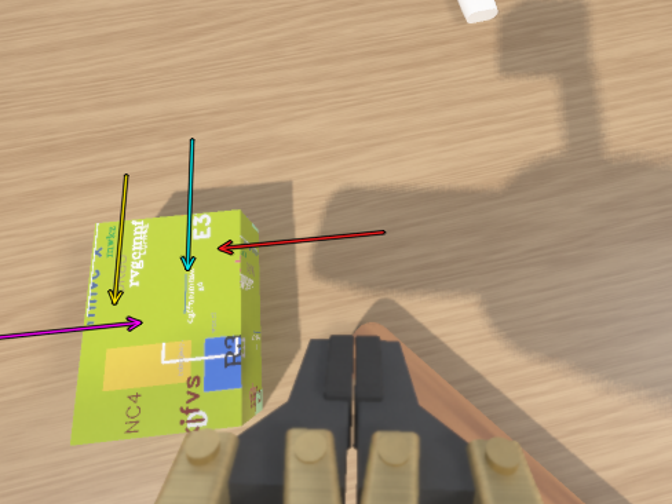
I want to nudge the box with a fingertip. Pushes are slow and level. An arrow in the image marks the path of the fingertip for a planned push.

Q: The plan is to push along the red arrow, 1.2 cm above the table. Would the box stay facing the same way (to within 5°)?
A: No.
